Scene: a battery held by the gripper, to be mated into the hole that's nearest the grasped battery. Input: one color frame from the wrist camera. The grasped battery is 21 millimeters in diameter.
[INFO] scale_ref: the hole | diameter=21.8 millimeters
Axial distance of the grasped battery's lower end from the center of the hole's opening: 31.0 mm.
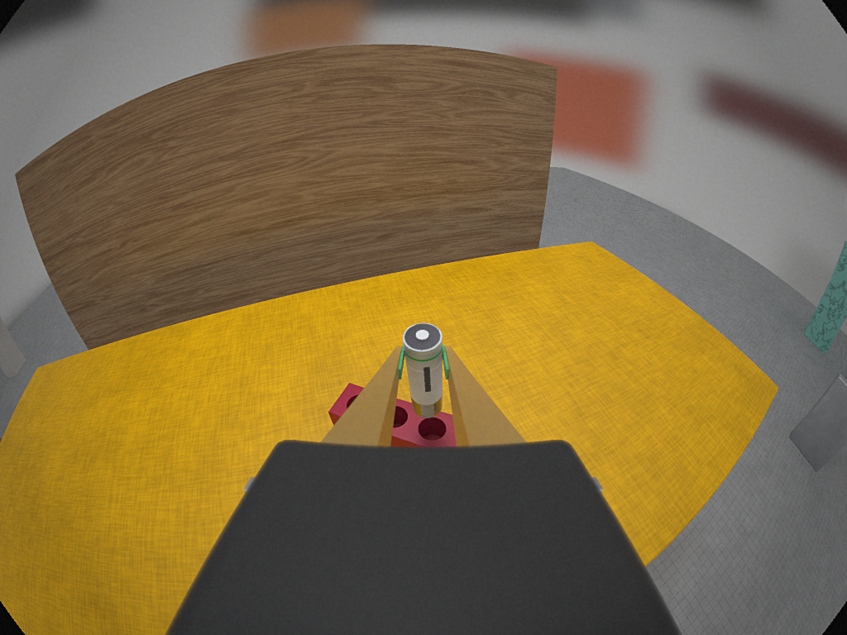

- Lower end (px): [427, 405]
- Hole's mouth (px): [432, 428]
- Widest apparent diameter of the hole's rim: 28 px
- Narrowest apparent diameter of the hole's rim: 23 px
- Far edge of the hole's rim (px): [432, 417]
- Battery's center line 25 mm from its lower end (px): [425, 384]
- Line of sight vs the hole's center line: 33°
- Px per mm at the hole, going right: 1.3
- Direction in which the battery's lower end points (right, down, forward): [0.05, 0.73, 0.68]
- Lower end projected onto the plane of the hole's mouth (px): [427, 428]
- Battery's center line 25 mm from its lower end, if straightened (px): [427, 381]
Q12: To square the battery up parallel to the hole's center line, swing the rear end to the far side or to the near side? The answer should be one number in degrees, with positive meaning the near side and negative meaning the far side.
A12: -6
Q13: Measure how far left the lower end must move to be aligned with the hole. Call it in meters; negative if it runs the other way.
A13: -0.004
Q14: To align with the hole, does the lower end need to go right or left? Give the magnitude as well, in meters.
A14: Right, 0.004 m
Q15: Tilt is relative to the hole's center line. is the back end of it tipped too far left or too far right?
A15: left
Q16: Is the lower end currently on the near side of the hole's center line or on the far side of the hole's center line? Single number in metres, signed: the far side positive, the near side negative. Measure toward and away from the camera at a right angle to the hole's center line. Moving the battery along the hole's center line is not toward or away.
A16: 0.000
